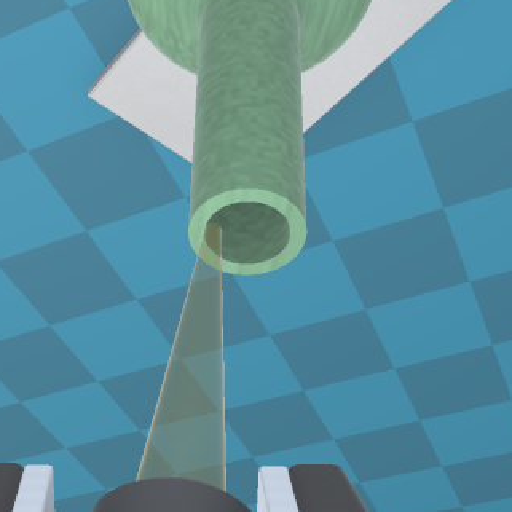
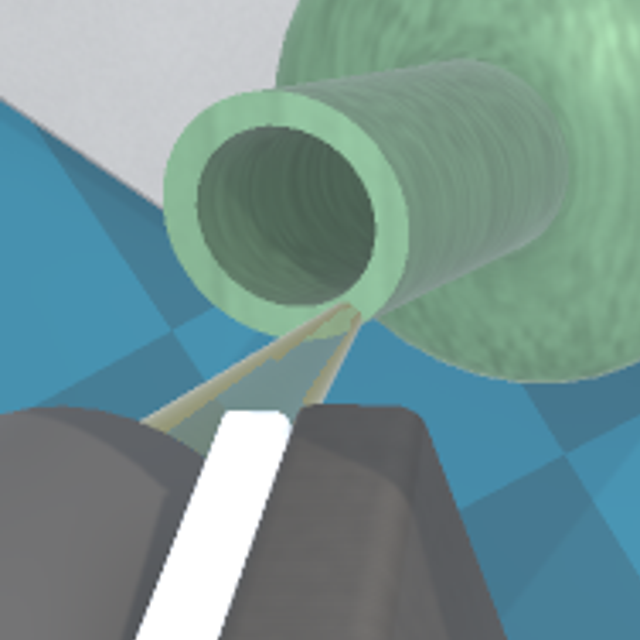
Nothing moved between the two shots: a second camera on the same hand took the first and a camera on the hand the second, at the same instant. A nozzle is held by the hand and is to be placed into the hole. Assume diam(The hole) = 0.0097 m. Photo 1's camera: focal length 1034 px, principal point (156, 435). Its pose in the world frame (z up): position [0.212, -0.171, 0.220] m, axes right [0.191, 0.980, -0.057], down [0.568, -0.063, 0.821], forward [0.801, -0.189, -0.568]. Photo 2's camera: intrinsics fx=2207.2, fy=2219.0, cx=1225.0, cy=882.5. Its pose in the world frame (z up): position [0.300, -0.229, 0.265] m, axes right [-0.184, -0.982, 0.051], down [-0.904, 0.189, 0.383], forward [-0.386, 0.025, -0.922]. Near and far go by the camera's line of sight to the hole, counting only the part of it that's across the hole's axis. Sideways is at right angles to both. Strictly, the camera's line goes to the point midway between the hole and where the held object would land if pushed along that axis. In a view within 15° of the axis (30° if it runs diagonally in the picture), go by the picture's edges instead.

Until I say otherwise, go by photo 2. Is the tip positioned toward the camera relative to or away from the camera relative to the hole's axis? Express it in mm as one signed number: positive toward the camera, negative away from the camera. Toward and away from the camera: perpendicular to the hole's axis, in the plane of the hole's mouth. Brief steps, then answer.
Photo 2: tip at (346, 317), hole at (286, 217)
Photo 1: tip at (212, 229), hole at (247, 233)
Let g be the gap along the axis, d the offset away from photo 2's camera, and s the offset downward in photo 2
s ≈ 5.9 mm
In photo 2 it looks -0.8 mm out along the axis: 0.34 g + 0.94 d - 0.06 s = -0.8
In photo 1 it looks -0.5 mm out along the axis: 0.7 g - 0.2 d - 0.69 s = -0.5
Solving: g = 4.5 mm, d = -2.1 mm
Answer: 2.1
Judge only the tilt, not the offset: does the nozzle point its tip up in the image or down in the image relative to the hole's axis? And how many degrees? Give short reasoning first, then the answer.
Tip at (346, 317)
30 mm back along its center line: (177, 498)
If it were straight, that would be at (122, 423)
The difference has a component of 91.7 px down in the image
At about 25.09 px/mm, that's 91.7 / 25.09 = 3.7 mm
Its tail end leans asin(3.7 / 30) = 7° that way, so its tip points up in the image
Answer: Up, 7 degrees
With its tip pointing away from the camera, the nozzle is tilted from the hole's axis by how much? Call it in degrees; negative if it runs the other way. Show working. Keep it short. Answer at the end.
Tip at (346, 317)
30 mm back along its center line: (177, 498)
If it were straight, that would be at (122, 423)
The difference has a component of 9.8 px toward the camera
At about 22.52 px/mm, that's 9.8 / 22.52 = 0.4 mm
Its tail end leans asin(0.4 / 30) = 1° that way, so its tip points away from the camera
Answer: 1
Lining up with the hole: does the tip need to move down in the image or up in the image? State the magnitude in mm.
Up, 5.9 mm
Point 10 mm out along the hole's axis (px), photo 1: (246, 299)
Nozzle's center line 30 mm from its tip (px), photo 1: (186, 439)
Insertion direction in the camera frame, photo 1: [0.06, -0.82, 0.57]
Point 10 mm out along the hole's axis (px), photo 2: (220, 238)
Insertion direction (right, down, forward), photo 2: [-0.05, -0.38, 0.92]
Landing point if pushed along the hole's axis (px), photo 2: (371, 305)
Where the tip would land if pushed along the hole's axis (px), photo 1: (213, 200)
